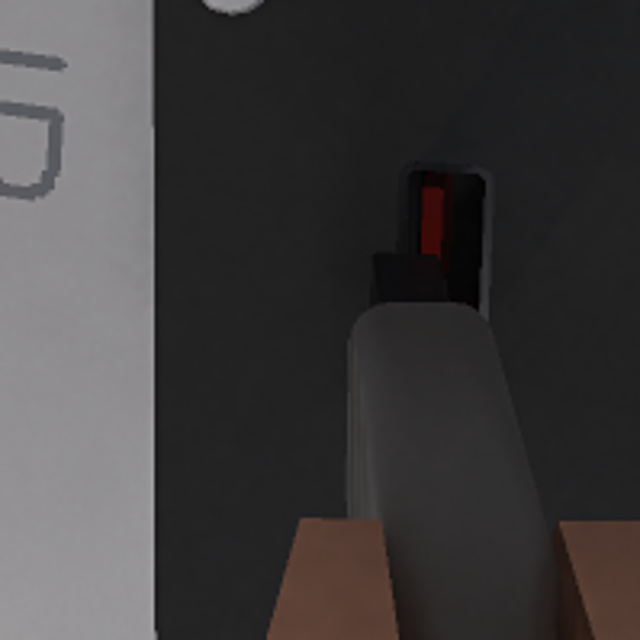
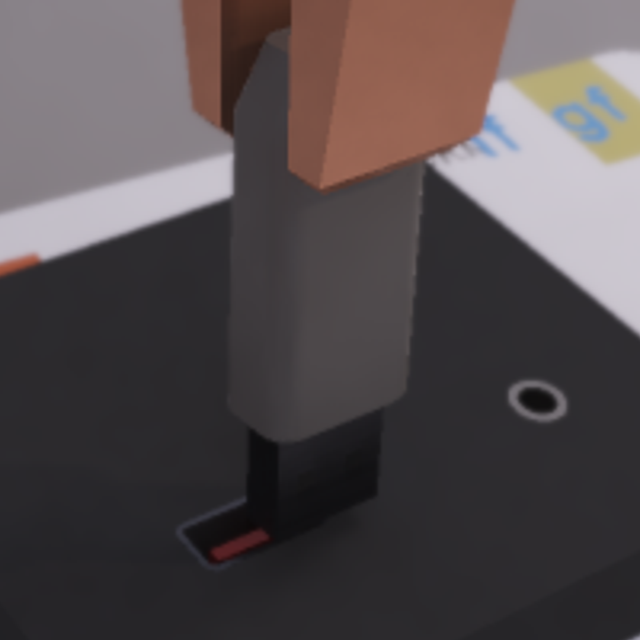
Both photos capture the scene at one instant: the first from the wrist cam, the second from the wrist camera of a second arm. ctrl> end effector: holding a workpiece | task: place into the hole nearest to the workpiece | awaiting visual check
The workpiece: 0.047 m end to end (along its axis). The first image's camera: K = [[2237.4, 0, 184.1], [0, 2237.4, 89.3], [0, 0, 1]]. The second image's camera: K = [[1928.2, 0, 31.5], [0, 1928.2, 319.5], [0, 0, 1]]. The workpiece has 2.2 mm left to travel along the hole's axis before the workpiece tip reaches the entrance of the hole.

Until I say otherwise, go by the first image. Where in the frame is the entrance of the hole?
(443, 260)

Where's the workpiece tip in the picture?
(402, 334)

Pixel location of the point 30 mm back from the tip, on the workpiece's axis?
(445, 562)

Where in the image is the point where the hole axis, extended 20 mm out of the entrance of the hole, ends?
(416, 385)

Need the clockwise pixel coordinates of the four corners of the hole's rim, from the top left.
(407, 169), (485, 174), (477, 349), (401, 343)

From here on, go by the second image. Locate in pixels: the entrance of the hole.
(252, 524)

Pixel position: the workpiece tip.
(311, 507)

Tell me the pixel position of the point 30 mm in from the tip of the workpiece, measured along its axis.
(326, 223)

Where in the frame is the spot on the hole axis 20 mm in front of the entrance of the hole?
(280, 364)

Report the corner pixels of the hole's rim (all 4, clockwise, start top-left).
(179, 530), (290, 483), (323, 518), (212, 567)

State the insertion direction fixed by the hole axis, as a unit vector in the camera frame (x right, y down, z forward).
[-0.05, 0.76, 0.65]

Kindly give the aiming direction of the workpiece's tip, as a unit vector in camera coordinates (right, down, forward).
[0.04, 0.85, 0.53]

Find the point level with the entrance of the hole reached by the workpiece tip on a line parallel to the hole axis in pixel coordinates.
(308, 523)

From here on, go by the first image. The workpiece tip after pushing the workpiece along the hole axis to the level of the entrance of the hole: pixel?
(405, 321)

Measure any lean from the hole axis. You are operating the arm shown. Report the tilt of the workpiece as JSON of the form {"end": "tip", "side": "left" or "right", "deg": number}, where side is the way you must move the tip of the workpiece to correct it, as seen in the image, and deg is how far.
{"end": "tip", "side": "right", "deg": 9.9}

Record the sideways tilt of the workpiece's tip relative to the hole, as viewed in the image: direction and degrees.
Left, 9.9°

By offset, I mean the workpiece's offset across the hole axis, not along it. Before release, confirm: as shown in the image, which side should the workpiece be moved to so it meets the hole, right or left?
Right

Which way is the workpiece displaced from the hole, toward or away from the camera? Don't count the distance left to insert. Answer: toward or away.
away

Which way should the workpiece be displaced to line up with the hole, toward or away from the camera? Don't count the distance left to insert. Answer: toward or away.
toward
